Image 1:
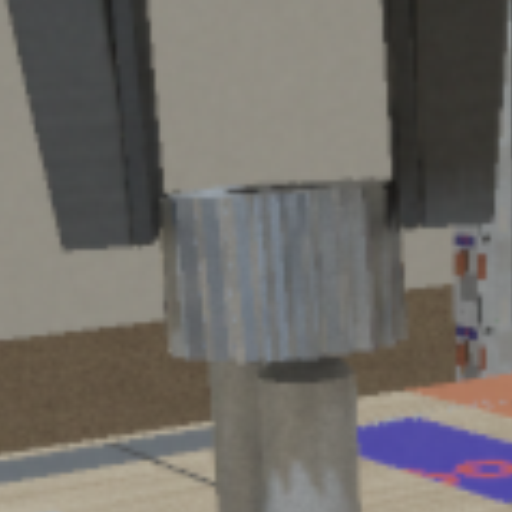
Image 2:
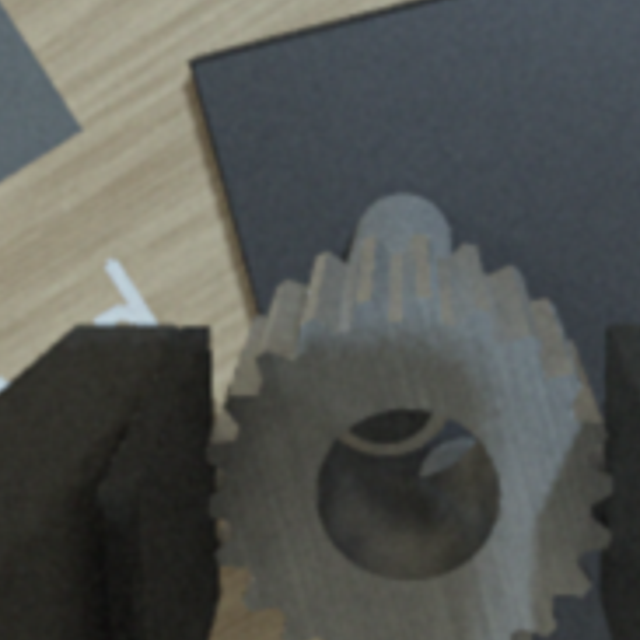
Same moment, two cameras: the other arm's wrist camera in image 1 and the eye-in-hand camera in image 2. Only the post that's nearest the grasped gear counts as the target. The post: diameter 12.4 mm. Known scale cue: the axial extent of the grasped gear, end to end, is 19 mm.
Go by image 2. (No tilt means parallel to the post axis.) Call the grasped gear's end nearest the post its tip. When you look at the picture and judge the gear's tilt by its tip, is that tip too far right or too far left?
The tip is too far left.
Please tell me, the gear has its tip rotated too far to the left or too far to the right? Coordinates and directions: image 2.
Too far to the left.
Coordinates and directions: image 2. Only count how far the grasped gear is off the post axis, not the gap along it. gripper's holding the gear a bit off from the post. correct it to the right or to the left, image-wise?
to the left
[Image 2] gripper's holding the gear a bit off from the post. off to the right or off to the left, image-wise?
to the right
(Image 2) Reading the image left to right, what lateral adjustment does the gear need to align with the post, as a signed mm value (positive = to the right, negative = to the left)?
-2.1 mm
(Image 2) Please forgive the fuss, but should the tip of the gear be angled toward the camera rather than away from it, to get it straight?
No
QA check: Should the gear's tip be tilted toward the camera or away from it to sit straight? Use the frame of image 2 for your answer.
The tip should be tilted 1.5° away from the camera.
